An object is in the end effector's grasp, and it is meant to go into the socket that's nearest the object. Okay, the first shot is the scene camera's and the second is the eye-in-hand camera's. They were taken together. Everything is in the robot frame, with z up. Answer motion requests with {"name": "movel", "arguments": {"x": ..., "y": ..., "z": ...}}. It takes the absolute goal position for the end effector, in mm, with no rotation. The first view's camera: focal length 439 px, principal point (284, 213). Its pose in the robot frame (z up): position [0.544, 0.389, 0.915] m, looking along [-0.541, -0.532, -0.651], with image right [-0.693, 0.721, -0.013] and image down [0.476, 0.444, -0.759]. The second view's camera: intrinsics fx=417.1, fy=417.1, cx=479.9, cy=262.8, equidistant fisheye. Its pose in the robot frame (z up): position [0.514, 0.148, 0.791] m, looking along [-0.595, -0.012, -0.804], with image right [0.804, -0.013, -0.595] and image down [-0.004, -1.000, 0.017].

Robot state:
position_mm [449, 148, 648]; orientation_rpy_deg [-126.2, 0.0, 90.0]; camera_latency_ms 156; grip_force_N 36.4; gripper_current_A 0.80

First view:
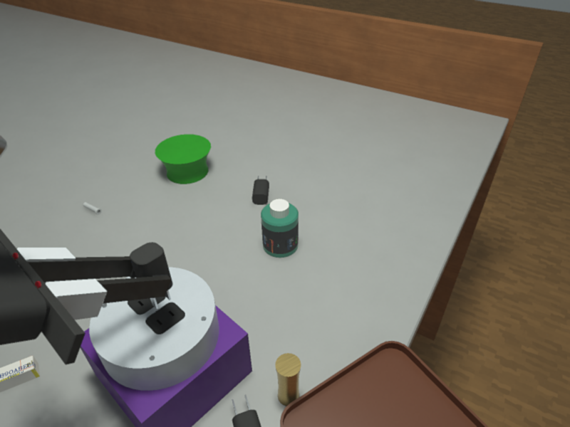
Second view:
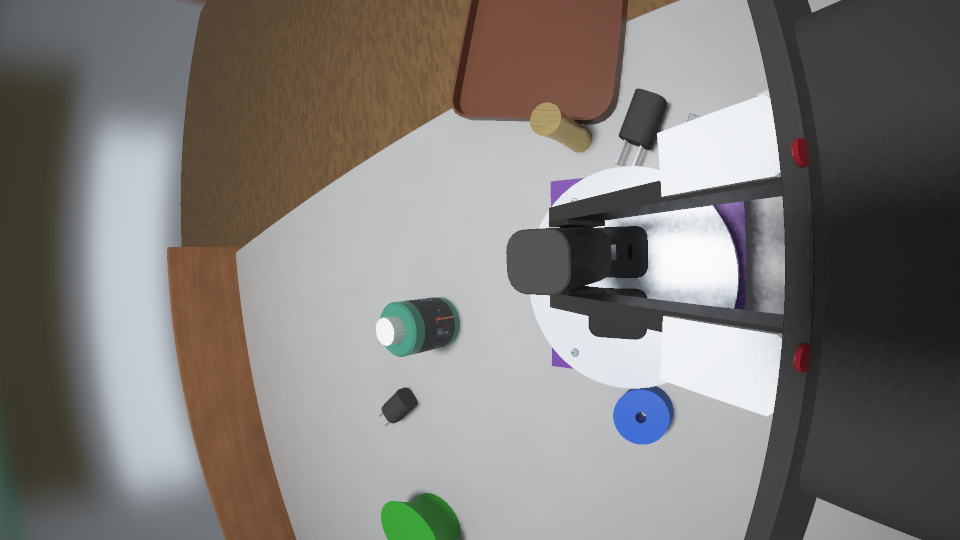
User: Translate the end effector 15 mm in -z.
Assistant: {"name": "movel", "arguments": {"x": 449, "y": 148, "z": 633}}
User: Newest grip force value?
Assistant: 36.4 N
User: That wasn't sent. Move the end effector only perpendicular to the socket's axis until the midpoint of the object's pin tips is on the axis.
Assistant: {"name": "movel", "arguments": {"x": 450, "y": 148, "z": 648}}
